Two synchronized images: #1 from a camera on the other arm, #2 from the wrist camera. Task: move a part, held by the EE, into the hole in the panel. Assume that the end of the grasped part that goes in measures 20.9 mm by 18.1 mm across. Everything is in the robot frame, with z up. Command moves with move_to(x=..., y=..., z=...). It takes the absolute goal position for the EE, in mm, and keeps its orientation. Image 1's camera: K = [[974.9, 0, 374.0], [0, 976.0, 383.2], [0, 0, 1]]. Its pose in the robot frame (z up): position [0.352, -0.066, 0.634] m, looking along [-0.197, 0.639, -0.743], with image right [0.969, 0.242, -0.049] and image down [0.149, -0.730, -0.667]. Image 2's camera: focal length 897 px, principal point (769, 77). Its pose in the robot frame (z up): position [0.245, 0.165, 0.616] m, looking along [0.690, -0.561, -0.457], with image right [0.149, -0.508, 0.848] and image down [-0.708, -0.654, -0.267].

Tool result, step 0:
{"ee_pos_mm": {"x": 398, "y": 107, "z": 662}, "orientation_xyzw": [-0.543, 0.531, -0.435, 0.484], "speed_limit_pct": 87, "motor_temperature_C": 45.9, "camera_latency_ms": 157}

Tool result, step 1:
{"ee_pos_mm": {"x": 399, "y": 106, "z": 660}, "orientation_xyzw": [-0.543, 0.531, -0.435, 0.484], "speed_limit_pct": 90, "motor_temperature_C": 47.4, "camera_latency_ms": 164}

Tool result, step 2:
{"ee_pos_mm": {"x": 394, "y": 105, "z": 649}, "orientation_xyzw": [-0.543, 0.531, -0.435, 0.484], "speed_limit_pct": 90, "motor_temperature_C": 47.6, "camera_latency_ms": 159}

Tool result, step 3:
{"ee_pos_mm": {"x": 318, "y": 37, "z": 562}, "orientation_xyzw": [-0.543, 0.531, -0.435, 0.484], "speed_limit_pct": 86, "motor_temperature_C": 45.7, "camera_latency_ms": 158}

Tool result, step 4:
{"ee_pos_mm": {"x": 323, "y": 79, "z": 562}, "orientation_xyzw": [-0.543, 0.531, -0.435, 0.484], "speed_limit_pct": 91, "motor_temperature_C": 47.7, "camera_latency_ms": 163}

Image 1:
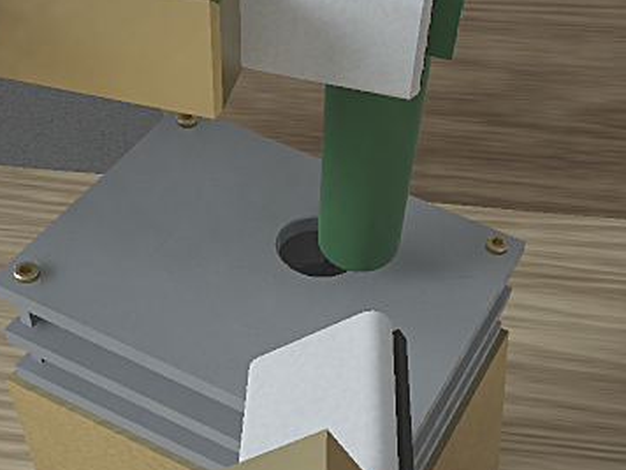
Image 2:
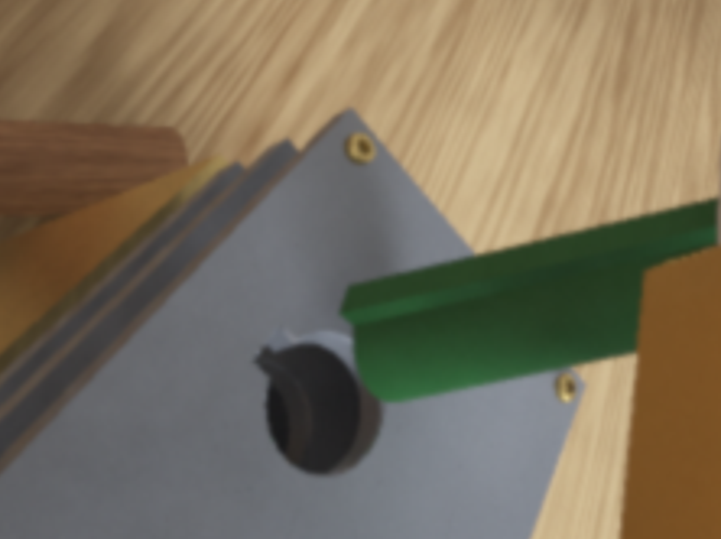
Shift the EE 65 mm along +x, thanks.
move_to(x=388, y=79, z=562)
